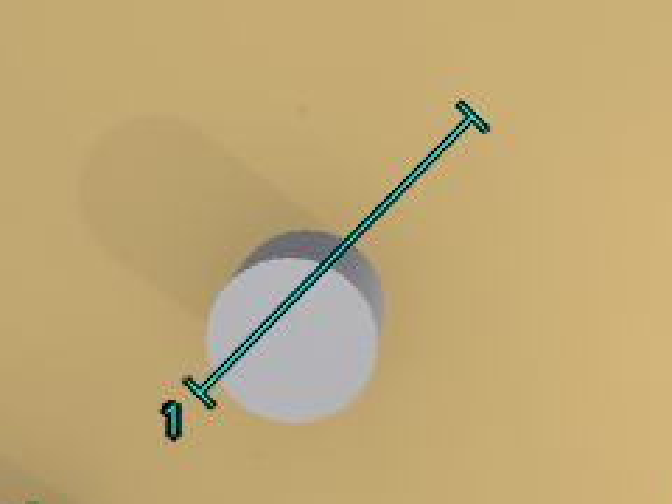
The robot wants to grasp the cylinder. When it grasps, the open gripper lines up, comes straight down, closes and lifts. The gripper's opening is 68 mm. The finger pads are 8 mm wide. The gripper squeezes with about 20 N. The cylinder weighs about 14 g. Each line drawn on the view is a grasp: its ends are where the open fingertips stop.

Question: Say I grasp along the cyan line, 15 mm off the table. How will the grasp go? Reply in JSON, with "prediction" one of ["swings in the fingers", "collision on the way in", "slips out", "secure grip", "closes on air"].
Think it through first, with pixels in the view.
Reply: Open fingertips: (199, 393) and (472, 116)
Way in: clear.
The fingers overlap it by 9 mm from their tips.
Width at the pads: 28 mm
Once gripped, the pads press on it head-on.
Weight: about 14 g
Center of mass: (300, 322), 4 mm horizontally from the middle of where it's gripped
The pads can hold that.
Answer: {"prediction": "secure grip"}
